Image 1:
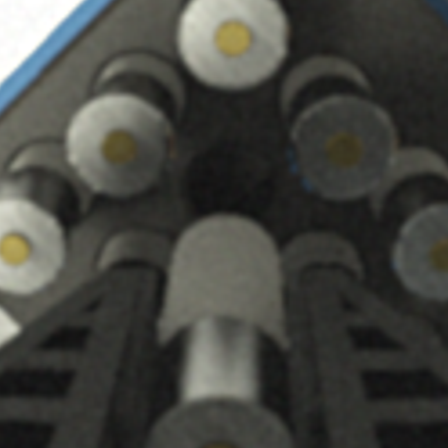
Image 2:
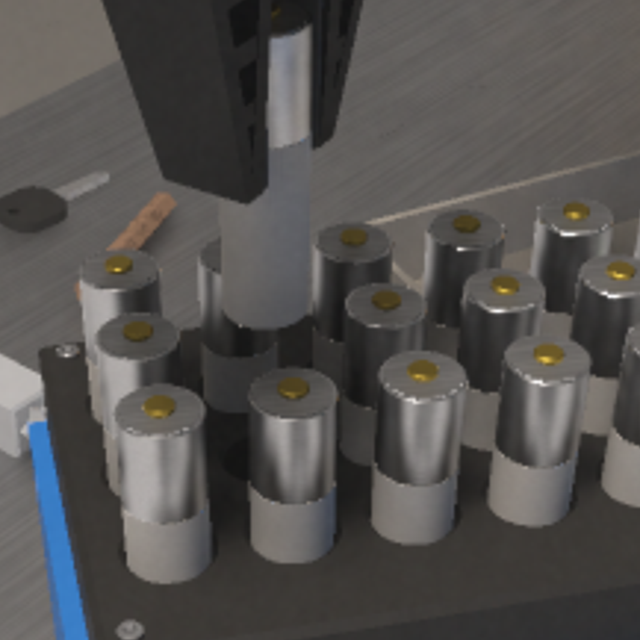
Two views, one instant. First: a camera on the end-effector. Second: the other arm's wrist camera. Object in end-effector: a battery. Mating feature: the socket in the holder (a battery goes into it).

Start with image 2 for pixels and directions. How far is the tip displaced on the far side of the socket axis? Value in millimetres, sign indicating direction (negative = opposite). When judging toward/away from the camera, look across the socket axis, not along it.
-0.8
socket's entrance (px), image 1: (231, 189)
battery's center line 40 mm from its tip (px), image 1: (221, 409)
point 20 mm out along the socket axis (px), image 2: (264, 363)
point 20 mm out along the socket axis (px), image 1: (230, 230)
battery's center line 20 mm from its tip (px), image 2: (264, 200)
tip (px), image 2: (265, 307)
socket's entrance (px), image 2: (265, 454)
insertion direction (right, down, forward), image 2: [-0.01, 0.75, 0.66]
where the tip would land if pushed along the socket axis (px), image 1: (227, 193)
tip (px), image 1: (225, 264)
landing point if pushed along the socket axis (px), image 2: (266, 457)
